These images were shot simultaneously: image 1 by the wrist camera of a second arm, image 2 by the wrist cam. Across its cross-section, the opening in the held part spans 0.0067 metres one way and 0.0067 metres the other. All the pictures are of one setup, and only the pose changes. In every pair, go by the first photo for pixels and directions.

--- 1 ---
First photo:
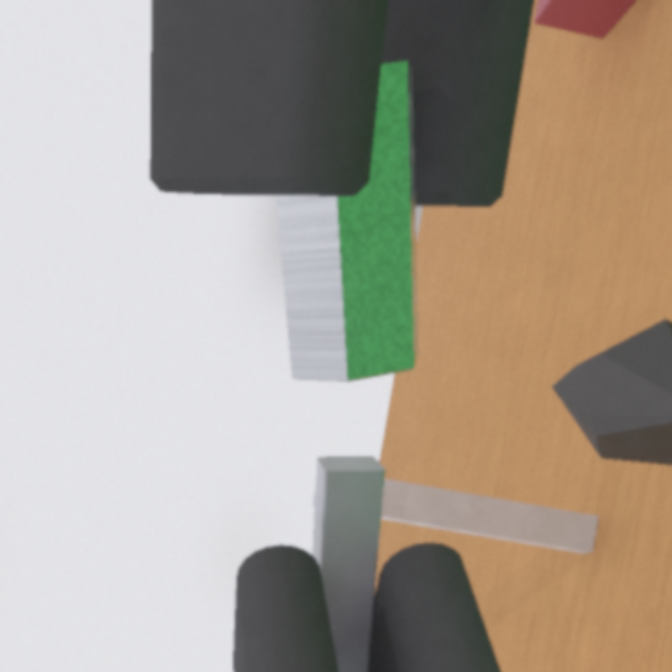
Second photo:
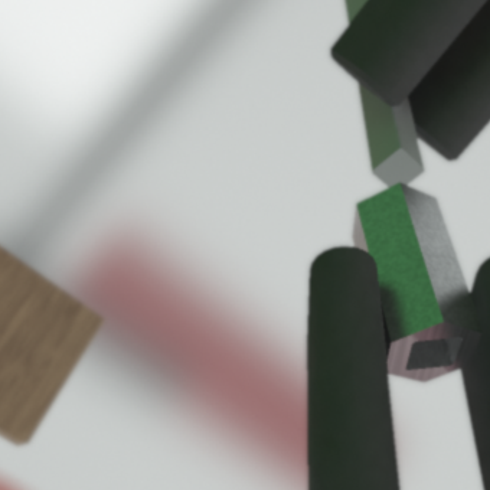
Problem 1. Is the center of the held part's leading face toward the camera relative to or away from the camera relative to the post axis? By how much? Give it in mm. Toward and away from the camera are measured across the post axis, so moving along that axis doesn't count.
2 mm away
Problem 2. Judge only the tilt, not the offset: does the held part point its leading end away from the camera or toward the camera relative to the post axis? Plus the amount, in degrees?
2° away
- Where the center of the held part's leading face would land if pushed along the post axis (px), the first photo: [350, 457]

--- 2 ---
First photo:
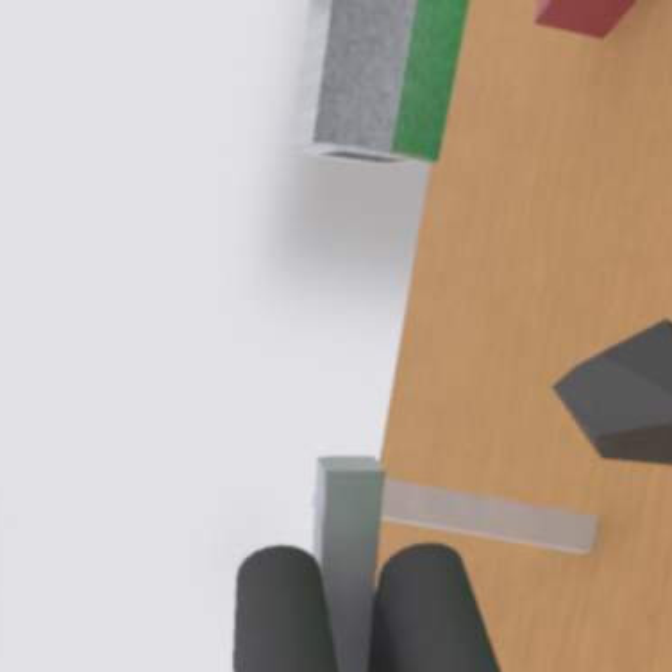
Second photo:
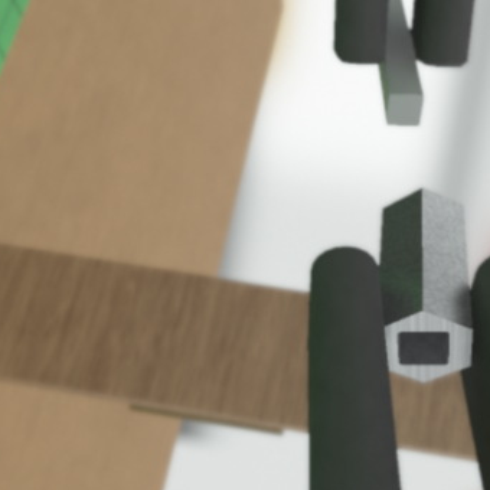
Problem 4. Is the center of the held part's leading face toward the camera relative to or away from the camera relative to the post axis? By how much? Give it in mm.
2 mm away
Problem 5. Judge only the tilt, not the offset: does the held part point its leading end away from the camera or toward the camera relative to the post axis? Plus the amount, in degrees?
1° toward
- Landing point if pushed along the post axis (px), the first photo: [343, 457]

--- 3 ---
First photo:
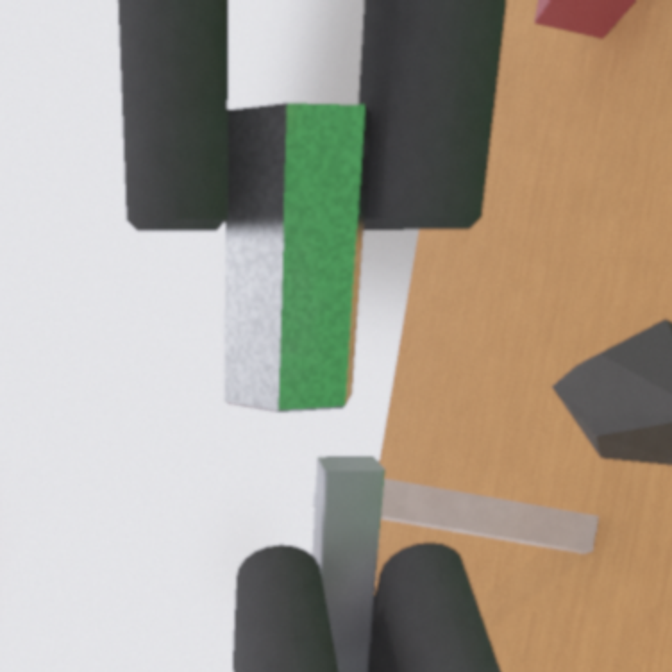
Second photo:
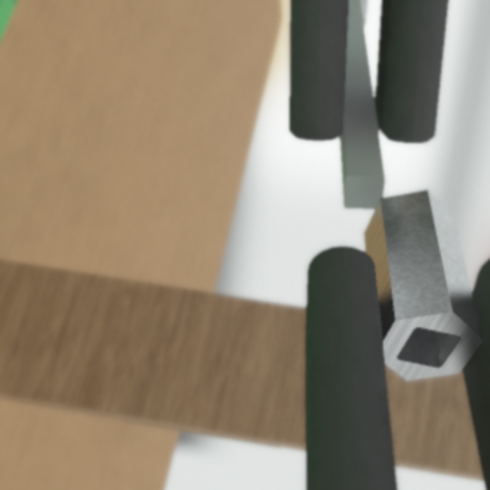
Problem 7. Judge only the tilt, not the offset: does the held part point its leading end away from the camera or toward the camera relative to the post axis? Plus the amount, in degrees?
0°
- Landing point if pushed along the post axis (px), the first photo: [287, 461]

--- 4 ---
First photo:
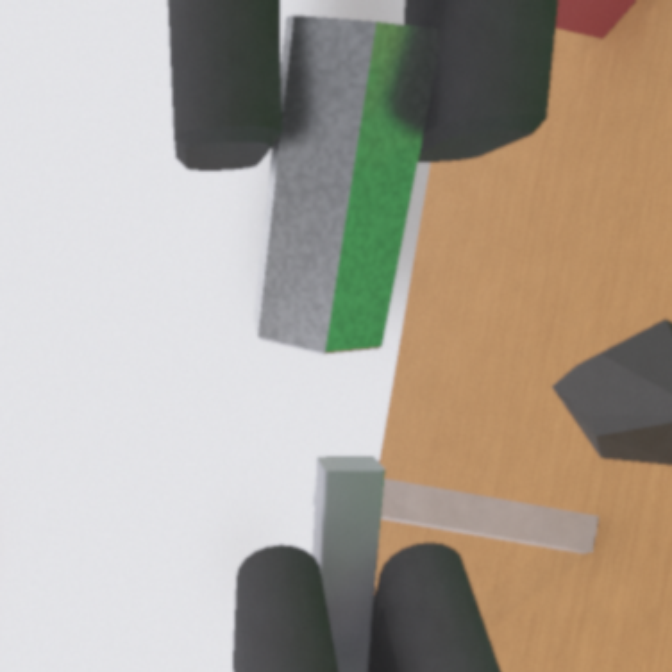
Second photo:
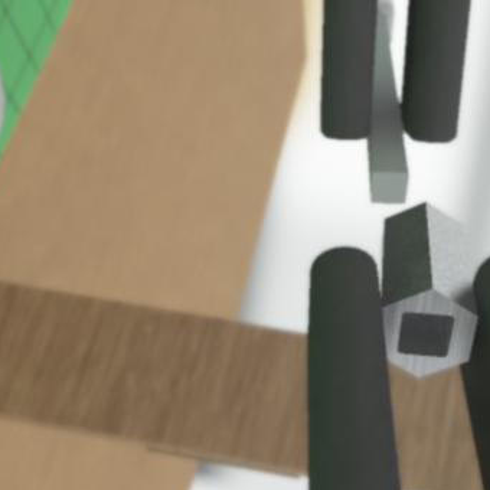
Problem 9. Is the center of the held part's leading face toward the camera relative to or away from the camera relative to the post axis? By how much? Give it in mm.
0 mm
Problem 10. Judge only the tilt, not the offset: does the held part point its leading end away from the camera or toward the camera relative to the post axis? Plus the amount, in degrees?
8° away
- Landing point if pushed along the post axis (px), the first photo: [309, 461]

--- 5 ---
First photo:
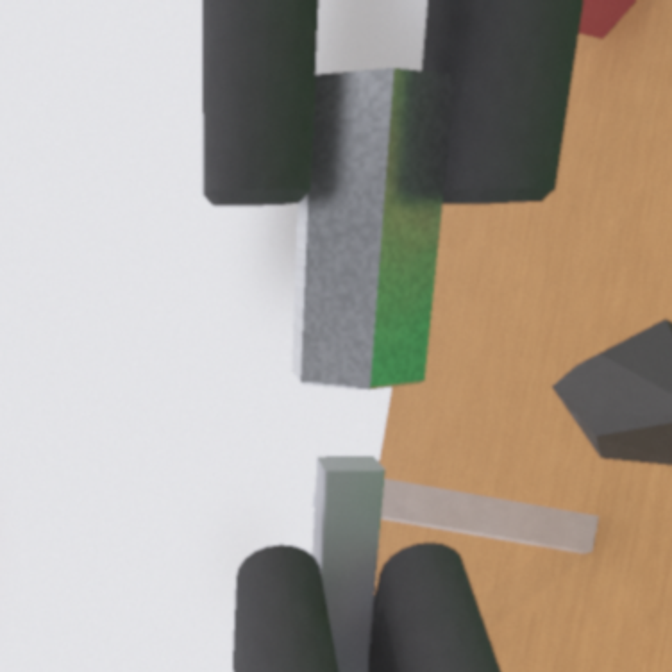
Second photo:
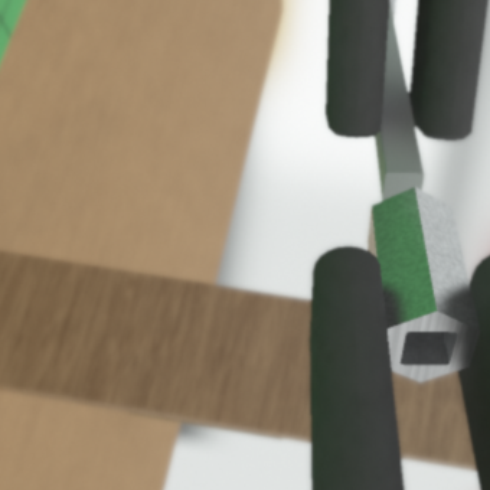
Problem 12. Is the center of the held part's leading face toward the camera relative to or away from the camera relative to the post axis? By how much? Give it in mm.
0 mm
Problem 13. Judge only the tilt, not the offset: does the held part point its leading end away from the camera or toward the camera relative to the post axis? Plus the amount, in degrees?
0°
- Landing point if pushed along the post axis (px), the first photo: [350, 463]
